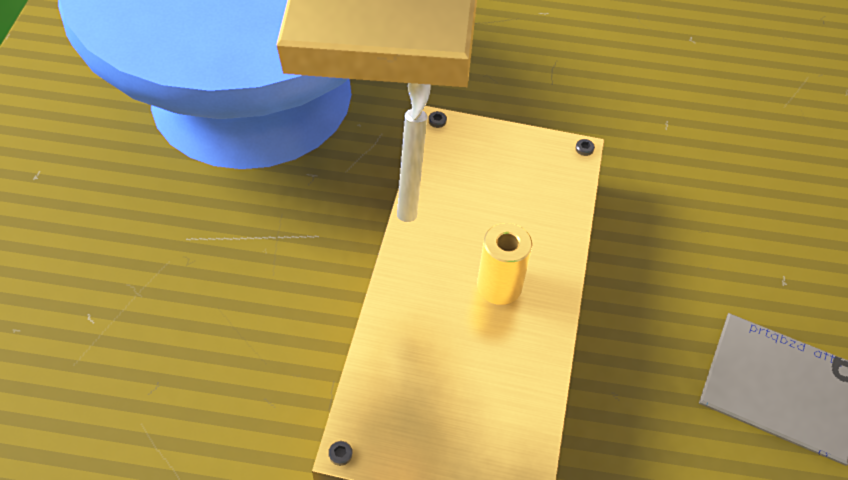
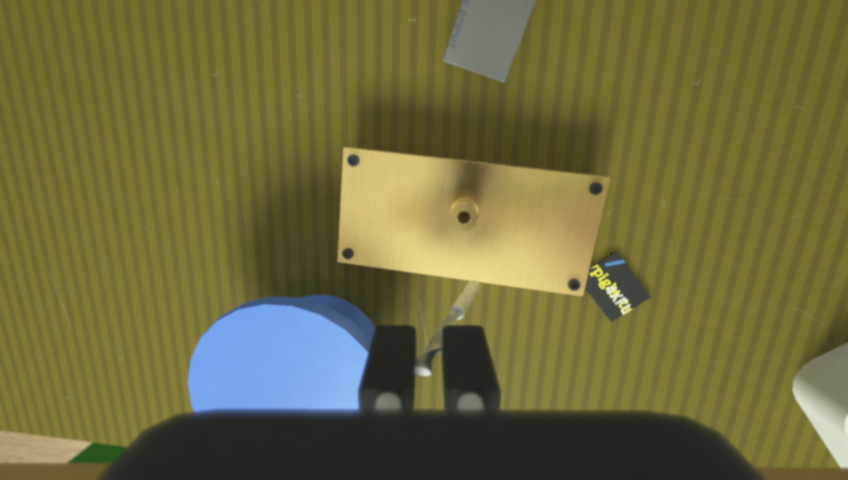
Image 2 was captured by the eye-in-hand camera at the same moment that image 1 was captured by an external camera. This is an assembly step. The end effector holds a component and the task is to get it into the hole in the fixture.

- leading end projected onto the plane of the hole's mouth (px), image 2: (473, 275)
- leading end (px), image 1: (406, 216)
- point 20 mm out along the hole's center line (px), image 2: (463, 226)
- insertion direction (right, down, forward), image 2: [0.11, -0.24, 0.96]
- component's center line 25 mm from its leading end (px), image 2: (460, 307)

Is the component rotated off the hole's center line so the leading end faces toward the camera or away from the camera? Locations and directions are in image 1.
toward

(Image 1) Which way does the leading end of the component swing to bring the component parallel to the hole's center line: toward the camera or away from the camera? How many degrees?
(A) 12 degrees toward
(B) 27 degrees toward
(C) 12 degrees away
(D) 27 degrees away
C
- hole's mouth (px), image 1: (508, 241)

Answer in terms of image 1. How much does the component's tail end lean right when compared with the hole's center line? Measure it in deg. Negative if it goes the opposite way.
1

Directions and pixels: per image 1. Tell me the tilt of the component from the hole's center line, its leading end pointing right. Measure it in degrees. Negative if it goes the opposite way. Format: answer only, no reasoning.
-1
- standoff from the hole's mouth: 12 mm

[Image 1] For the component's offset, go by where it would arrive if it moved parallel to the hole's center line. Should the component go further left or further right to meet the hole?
right
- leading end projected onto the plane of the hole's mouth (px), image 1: (405, 245)
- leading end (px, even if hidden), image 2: (473, 285)

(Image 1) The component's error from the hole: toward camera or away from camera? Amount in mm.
Toward camera, 5 mm.

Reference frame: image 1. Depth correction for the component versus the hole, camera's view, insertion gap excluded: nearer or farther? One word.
farther
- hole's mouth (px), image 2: (463, 217)
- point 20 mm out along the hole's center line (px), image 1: (517, 192)
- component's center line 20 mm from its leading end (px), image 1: (413, 150)

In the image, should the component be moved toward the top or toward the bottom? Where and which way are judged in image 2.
Top
